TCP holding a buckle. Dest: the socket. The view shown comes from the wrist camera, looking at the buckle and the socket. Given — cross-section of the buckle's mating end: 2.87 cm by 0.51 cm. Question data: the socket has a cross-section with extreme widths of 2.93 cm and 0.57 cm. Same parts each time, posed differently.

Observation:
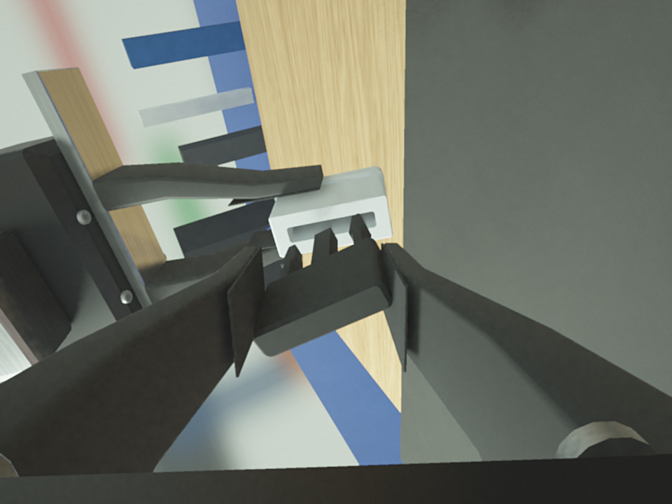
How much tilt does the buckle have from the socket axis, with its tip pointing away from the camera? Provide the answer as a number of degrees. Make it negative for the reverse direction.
0
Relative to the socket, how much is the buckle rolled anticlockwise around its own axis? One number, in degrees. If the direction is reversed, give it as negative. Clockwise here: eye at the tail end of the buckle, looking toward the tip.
16
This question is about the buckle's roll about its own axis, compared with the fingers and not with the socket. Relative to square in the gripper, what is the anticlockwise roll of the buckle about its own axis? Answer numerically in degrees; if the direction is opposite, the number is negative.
27
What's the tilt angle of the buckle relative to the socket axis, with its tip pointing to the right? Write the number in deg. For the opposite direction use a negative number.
1
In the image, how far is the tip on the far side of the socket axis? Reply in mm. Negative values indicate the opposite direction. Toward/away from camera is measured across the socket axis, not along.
1.2
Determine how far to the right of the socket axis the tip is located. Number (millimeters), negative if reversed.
-1.6
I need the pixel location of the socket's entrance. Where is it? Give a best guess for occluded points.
(331,227)
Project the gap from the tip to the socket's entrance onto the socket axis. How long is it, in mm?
4.8 mm

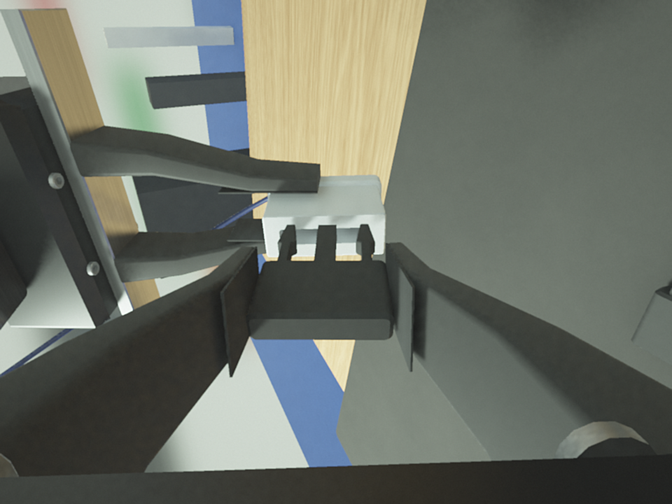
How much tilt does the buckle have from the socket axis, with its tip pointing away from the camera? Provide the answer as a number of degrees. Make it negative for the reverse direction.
0
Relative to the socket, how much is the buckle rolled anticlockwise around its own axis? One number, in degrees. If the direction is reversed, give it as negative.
0
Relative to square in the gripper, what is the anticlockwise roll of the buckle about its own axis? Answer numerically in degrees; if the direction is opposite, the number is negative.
0
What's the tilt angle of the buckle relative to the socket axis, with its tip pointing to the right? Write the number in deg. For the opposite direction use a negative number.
3
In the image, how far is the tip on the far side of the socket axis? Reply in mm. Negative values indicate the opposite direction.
-2.6
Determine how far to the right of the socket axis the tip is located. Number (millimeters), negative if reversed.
0.8
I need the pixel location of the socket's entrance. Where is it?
(325,236)
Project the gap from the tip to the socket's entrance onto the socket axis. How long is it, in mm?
1.3 mm

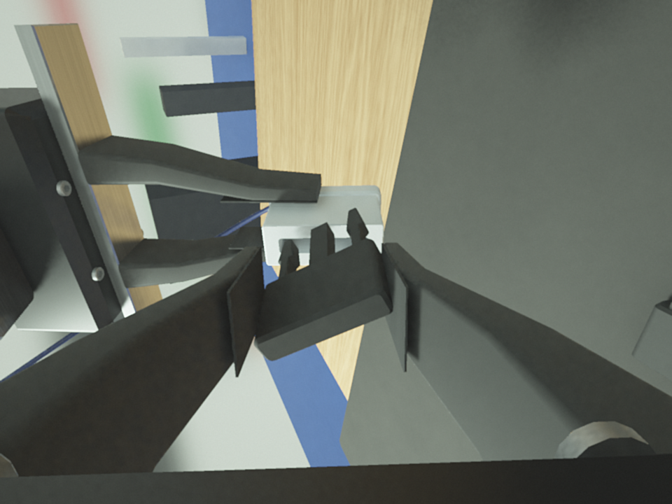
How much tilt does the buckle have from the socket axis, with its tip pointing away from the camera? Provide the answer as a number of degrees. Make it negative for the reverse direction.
-1
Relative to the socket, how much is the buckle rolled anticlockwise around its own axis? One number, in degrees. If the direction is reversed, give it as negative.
27
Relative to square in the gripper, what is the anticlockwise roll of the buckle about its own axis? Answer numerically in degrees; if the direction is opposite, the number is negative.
27
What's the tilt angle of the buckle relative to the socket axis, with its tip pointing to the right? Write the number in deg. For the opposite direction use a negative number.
-2
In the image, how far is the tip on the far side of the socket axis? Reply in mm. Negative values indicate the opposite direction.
-5.9
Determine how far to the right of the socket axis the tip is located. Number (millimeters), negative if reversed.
-0.5
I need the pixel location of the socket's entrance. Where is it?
(323,245)
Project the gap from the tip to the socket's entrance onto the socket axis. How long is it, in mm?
1.3 mm

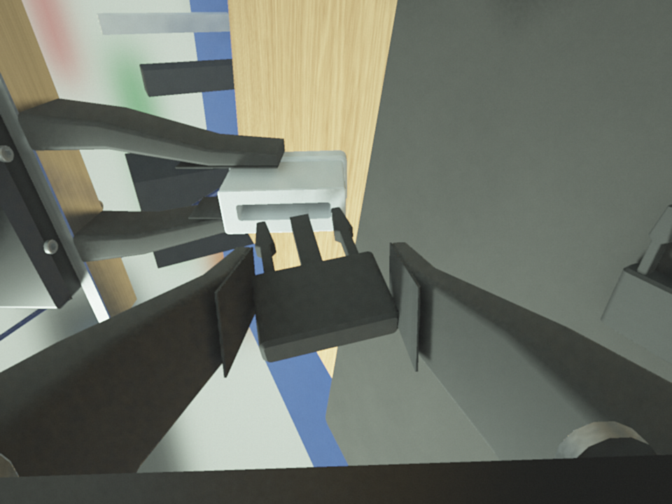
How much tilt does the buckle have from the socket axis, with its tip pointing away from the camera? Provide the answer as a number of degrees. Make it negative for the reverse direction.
-7
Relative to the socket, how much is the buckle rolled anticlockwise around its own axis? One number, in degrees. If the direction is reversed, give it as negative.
3
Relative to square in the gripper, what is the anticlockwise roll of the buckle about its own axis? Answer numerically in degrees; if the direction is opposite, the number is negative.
2
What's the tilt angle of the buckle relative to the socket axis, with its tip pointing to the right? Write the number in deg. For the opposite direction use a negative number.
-14
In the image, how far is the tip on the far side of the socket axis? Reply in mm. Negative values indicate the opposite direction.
0.5
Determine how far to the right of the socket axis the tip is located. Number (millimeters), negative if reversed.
5.2
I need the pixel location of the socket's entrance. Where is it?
(283,211)
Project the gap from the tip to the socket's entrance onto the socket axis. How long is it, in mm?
3.3 mm

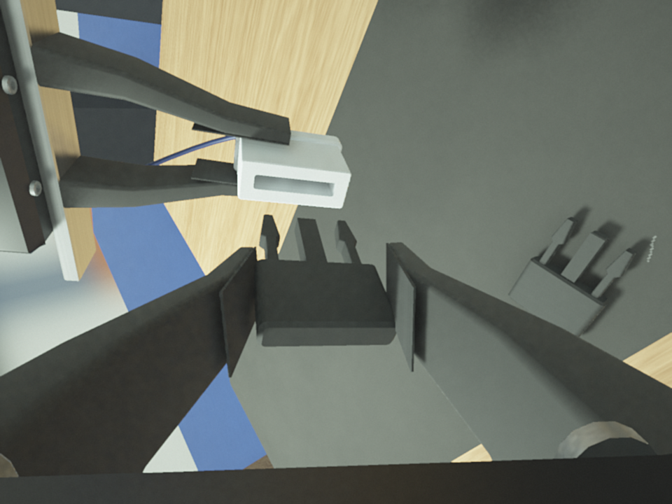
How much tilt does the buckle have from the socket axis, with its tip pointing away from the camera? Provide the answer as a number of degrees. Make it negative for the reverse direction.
0
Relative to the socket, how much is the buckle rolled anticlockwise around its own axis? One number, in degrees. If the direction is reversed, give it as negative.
0
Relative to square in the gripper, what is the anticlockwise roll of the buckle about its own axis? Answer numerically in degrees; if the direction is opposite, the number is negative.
-14
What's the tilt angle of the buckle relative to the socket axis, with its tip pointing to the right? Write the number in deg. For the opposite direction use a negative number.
0
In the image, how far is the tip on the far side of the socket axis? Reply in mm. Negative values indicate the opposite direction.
0.0
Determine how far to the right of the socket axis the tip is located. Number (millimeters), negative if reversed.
0.0
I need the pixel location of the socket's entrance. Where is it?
(295,186)
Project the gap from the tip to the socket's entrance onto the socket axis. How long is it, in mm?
23.9 mm

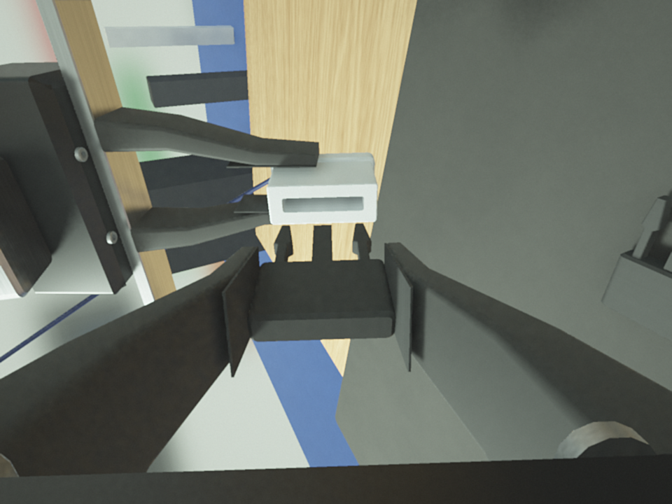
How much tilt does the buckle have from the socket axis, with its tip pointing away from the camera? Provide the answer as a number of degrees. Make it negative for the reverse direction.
0
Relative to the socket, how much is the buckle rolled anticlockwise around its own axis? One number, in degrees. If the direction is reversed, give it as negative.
0
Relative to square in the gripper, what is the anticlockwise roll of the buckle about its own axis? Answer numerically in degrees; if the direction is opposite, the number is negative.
0
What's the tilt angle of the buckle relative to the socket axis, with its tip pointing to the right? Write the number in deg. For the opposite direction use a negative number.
0
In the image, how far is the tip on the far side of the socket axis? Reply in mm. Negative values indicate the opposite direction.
0.0
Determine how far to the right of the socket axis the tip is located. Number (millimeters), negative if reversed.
0.0
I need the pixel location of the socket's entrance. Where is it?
(323,204)
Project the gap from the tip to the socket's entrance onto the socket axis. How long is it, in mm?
19.5 mm
